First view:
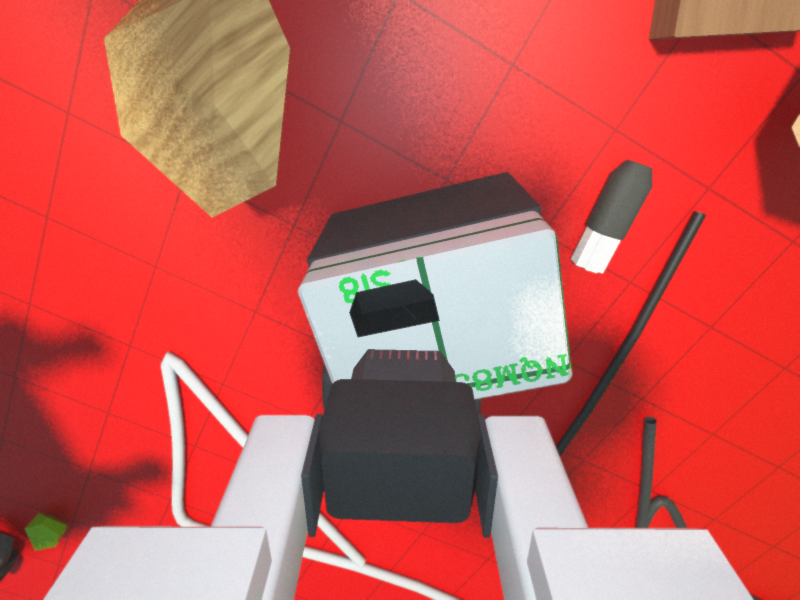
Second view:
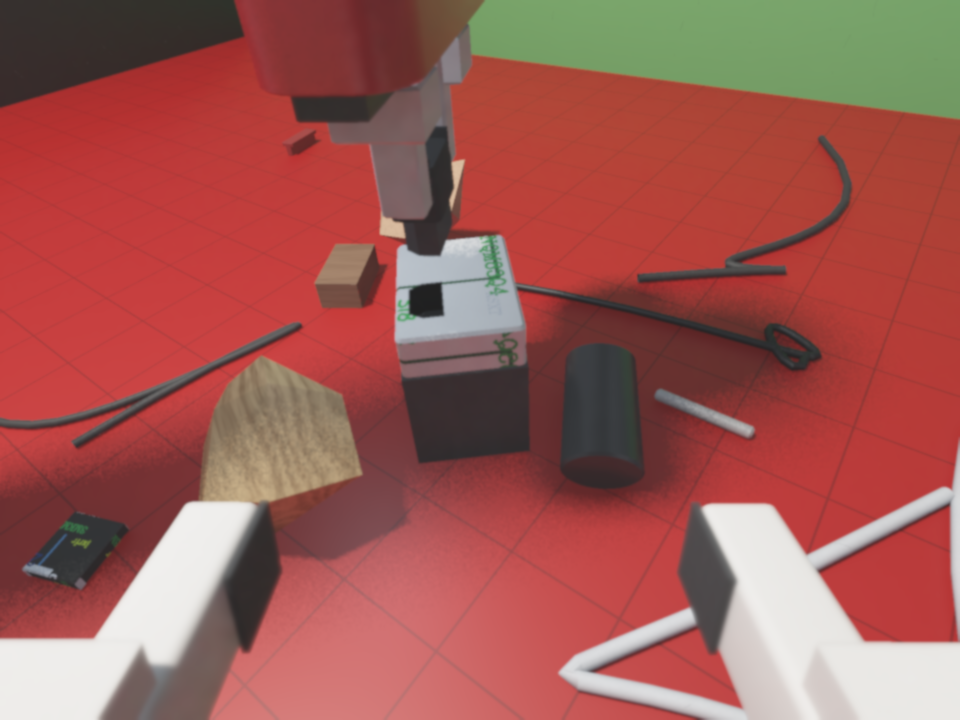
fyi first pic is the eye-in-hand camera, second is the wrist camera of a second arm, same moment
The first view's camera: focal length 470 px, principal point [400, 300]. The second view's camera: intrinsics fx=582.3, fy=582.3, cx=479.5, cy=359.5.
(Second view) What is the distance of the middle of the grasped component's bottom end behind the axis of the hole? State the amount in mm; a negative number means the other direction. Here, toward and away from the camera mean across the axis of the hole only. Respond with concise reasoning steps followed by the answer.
The second view: leading end at [429, 239], hole at [425, 300]
The first view: leading end at [403, 373], hole at [392, 308]
Let g be the gap along the axis, d the offset away from the second view's camera, and s the offset to the right in the second view
s ≈ 4.8 mm
In the second view it looks 21.9 mm out along the axis: 0.82 g + 0.57 d - 0.01 s = 21.9
In the first view it looks 3.8 mm across the axis (right is positive): 0.93 d + 0.36 s = 3.8
Solving: g = 25.2 mm, d = 2.2 mm
Answer: +2.2
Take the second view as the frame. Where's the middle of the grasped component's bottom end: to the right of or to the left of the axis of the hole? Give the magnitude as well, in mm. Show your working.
Leading end at [429, 239], hole at [425, 300]
Gap along the axis ≈ 25.2 mm
Pushed straight in, it lands at [437, 295]
Its miss has a component of 12.2 px to the right
Scale that way ≈ 2.52 px/mm
Offset = 12.2 / 2.52 = 4.8 mm
Answer: right, 4.8 mm
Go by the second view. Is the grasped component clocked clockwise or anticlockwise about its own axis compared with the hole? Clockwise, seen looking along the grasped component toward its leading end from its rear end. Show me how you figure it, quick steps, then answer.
Across its leading end, its midline runs from [412, 239] to [447, 239]
Matched to the hole, that would run from [412, 241] to [447, 237]
So it's rolled about 14° clockwise
Answer: clockwise
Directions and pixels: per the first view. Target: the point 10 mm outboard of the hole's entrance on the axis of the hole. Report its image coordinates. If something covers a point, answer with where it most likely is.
[390, 325]
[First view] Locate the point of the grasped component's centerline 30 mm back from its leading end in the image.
[398, 474]
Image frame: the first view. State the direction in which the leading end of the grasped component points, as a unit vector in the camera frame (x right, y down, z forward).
[0.04, -0.44, 0.90]
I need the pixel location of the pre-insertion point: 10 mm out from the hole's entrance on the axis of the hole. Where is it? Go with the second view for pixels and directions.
[422, 278]
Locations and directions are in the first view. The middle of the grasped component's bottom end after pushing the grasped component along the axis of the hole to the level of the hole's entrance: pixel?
[405, 320]
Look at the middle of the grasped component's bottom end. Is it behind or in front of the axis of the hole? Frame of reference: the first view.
behind
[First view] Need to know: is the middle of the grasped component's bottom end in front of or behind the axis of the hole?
behind
